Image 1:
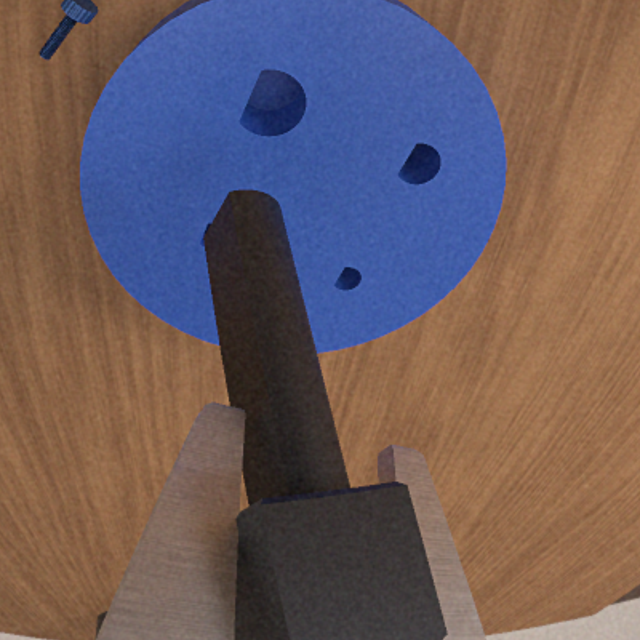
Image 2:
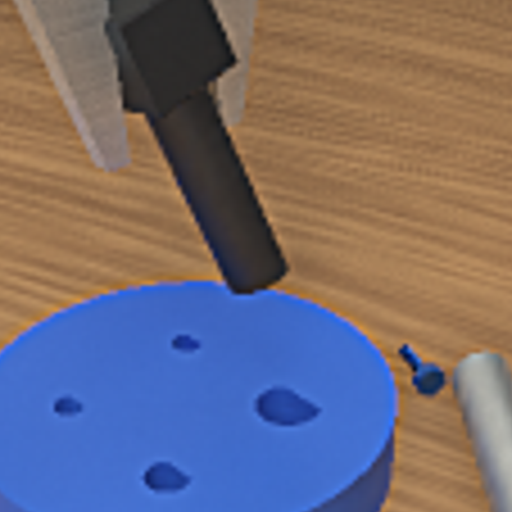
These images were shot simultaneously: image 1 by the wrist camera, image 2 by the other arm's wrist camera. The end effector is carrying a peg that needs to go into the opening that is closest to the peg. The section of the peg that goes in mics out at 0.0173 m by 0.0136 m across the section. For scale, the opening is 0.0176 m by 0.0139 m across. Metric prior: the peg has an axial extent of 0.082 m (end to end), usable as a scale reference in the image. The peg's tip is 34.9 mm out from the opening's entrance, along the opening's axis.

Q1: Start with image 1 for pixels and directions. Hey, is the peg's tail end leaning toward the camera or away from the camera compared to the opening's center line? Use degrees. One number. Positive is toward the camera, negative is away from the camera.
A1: -18

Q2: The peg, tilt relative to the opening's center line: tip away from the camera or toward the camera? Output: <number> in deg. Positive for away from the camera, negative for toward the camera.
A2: -18

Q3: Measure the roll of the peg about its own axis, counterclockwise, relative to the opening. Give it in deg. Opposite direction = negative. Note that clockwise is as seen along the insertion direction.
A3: -2

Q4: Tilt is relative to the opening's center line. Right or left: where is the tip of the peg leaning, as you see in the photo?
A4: left

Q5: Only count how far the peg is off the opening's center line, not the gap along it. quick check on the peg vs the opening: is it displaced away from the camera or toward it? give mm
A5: away from the camera, 11.4 mm

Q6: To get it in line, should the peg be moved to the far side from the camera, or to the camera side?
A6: To the camera side, 11.4 mm.

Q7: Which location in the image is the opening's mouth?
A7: [269, 103]

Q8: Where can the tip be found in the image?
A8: [238, 219]

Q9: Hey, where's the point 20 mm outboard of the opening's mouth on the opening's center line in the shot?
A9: [269, 136]

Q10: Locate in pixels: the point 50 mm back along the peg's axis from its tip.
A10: [289, 468]

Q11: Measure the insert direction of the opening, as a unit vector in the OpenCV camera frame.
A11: [-0.08, -0.70, 0.71]

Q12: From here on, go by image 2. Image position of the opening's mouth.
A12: [288, 405]

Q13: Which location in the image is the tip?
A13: [258, 273]

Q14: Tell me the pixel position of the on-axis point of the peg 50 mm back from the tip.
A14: [182, 111]

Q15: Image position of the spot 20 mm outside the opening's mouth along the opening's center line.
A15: [288, 343]

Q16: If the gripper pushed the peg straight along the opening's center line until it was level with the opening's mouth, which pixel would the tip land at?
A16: [260, 383]

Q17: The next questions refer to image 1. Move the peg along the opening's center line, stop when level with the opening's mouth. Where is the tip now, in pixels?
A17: [244, 145]

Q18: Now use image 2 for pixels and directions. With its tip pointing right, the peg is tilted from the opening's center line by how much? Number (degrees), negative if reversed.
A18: 21

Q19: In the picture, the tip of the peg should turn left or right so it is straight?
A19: left
